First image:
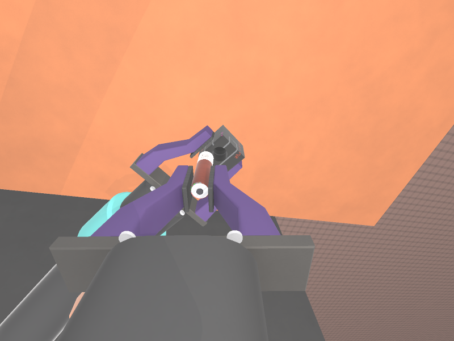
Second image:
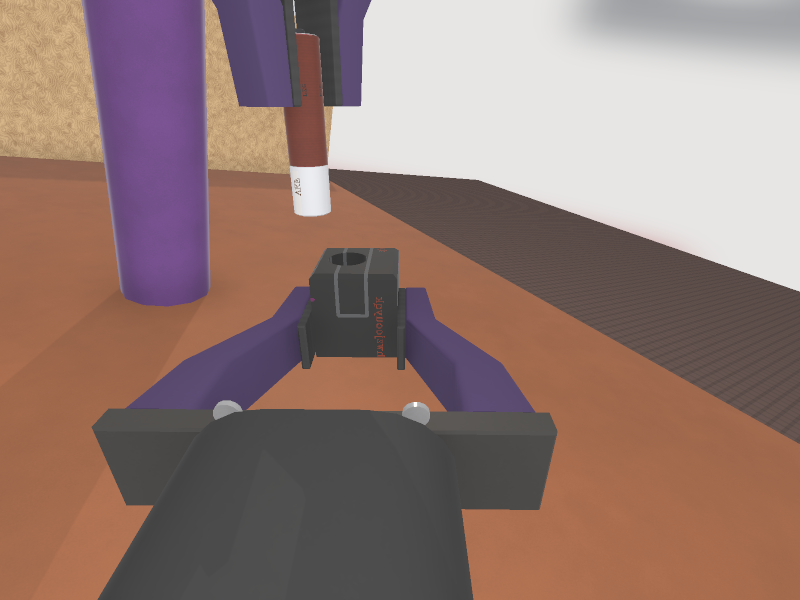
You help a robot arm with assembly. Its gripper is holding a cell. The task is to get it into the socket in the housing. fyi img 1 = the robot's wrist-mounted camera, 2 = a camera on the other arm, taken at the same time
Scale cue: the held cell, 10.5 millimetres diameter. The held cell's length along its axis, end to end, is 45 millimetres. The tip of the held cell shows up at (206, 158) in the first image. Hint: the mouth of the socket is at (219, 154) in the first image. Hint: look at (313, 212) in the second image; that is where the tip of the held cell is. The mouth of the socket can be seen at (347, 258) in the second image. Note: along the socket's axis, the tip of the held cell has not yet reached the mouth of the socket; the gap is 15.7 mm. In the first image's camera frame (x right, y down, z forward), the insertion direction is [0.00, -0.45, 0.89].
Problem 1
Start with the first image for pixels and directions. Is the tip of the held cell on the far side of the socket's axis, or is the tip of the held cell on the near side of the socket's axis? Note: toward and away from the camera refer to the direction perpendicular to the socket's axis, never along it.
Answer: near side
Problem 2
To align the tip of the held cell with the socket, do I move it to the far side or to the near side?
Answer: far side
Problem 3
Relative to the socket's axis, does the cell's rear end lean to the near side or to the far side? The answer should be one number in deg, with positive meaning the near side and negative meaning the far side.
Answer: 0
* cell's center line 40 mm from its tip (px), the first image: (200, 187)
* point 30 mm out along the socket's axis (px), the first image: (218, 172)
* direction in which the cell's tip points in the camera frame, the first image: [0.00, -0.45, 0.89]
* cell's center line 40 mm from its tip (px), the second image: (299, 54)
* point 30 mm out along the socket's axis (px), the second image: (342, 159)
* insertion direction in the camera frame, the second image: [0.00, 0.90, 0.43]
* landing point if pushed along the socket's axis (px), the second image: (317, 263)
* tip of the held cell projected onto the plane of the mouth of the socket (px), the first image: (207, 149)
